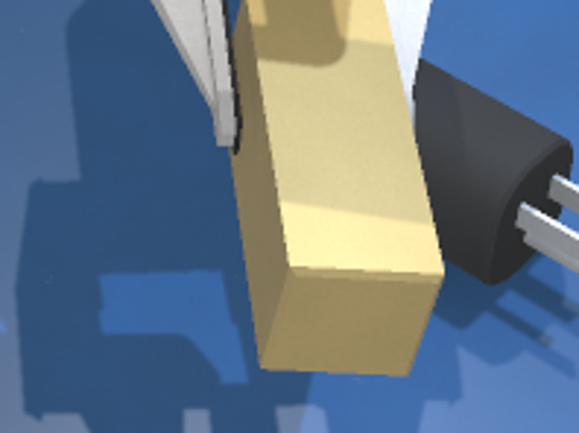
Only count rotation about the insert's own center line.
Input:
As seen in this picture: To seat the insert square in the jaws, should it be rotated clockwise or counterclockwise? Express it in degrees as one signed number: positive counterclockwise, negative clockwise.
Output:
7
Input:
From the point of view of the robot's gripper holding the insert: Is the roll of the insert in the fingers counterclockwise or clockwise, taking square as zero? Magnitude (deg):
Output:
7° counterclockwise
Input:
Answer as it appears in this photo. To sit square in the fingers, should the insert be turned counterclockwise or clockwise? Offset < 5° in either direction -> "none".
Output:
Counterclockwise
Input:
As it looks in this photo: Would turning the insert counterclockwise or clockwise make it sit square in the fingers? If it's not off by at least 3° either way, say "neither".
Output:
Counterclockwise
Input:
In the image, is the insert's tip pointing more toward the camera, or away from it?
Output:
Toward
